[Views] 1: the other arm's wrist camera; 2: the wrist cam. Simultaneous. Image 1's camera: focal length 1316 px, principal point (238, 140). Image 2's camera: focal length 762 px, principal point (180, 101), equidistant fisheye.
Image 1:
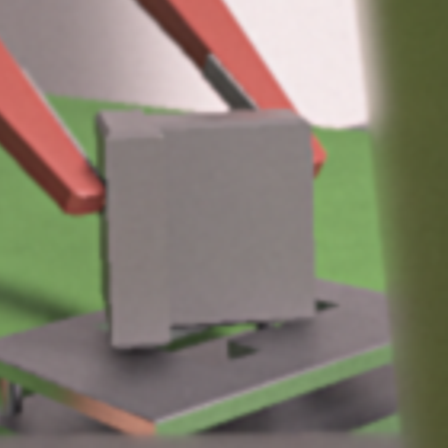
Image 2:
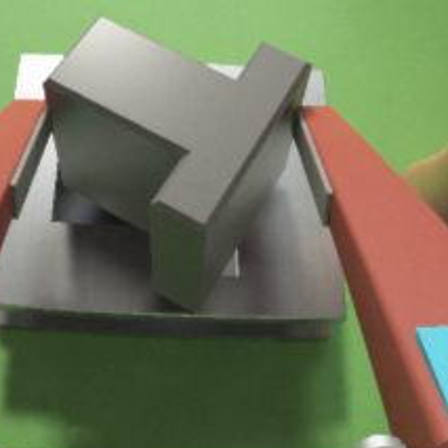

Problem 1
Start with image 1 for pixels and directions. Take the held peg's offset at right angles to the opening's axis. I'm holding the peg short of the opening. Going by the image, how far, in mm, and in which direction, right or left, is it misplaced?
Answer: 5.1 mm, left
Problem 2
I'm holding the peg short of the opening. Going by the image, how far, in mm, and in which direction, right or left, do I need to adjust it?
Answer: 5.1 mm, right
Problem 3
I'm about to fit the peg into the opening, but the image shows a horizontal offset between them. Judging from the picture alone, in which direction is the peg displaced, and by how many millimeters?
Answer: Left, 5.1 mm.
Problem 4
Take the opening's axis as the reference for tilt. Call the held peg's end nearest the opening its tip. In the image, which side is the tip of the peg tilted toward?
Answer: Left
